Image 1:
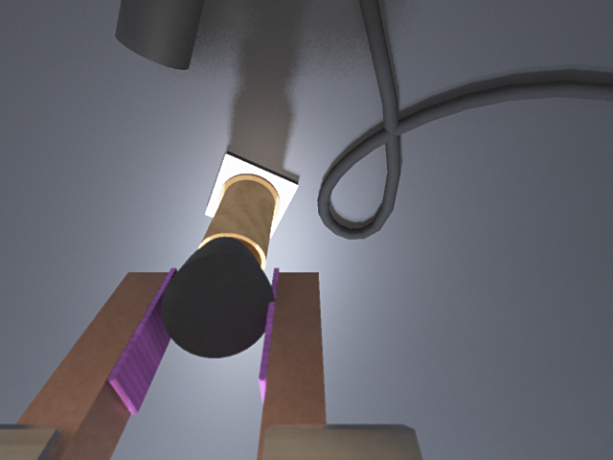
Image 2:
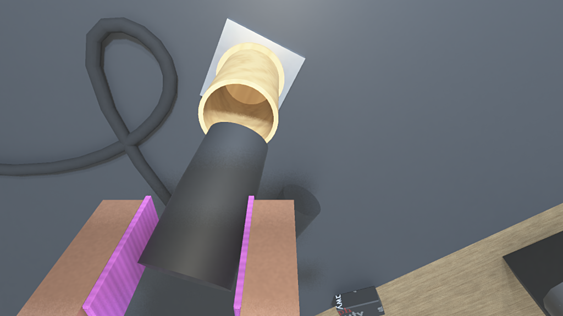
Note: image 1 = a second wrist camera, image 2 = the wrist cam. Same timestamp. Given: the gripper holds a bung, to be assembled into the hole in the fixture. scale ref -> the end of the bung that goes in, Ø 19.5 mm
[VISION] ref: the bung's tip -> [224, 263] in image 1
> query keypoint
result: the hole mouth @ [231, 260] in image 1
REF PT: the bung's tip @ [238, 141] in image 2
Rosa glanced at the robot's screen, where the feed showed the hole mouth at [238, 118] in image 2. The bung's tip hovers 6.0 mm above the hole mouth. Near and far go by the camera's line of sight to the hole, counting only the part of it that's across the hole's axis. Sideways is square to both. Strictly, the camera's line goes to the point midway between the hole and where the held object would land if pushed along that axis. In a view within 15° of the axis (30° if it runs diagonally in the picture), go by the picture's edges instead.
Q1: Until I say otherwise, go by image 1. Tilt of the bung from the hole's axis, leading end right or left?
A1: Left
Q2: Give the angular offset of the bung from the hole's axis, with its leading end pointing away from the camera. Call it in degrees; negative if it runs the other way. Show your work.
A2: If it were straight, the bung would be seen about 45° from end-on
It's seen about 13° from end-on
Its back end leans 45 - 13 = 32° towards the camera, so its leading end points away from the camera
=> 32
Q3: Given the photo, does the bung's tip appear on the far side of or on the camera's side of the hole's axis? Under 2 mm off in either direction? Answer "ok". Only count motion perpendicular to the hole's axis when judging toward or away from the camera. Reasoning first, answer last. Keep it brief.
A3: Image 1: leading end at [224, 263], hole at [231, 260]
Image 2: leading end at [238, 141], hole at [238, 118]
Let g be the gap along the axis, d the offset away from image 1's camera, and s the offset to the right in image 1
s ≈ -1.9 mm
In image 1 it looks 1.5 mm out along the axis: 0.69 g + 0.72 d + 0.01 s = 1.5
In image 2 it looks 6.0 mm out along the axis: 0.43 g - 0.9 d - 0.03 s = 6.0
Solving: g = 6.1 mm, d = -3.7 mm
=> Camera's side
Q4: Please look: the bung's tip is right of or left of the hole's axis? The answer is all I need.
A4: Left
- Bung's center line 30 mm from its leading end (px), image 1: [221, 296]
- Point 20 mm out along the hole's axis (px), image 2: [227, 154]
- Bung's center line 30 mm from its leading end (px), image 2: [196, 249]
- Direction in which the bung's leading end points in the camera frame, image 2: [0.25, -0.84, 0.48]
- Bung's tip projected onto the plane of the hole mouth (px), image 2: [241, 131]
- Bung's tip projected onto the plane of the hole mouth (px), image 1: [228, 250]
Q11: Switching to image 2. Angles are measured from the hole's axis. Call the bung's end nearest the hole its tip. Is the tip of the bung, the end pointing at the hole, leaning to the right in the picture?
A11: Yes
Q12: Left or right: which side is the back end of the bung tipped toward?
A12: Left
